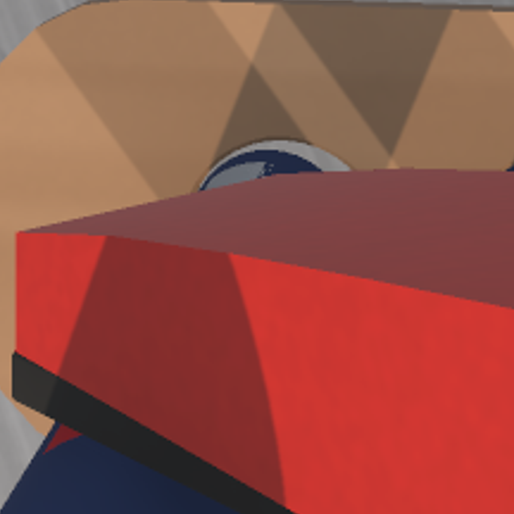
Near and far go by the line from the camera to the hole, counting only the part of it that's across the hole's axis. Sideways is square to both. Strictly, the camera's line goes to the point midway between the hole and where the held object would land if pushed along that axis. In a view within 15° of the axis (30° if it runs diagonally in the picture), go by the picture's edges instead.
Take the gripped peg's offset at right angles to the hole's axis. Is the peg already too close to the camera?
Yes
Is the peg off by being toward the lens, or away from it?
Toward the lens, 1 mm.
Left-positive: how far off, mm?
1 mm
